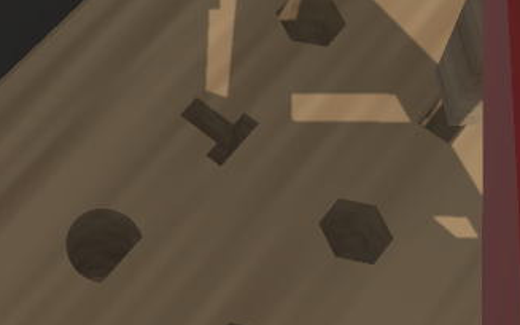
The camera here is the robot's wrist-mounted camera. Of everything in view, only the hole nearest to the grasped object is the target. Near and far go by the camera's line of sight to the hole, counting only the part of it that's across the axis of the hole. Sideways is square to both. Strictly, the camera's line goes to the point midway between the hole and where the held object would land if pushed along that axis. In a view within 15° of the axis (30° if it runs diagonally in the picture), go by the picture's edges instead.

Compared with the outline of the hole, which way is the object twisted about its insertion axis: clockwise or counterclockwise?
It's twisted counterclockwise.

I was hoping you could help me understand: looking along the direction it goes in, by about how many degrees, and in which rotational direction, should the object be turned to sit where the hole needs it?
43° clockwise
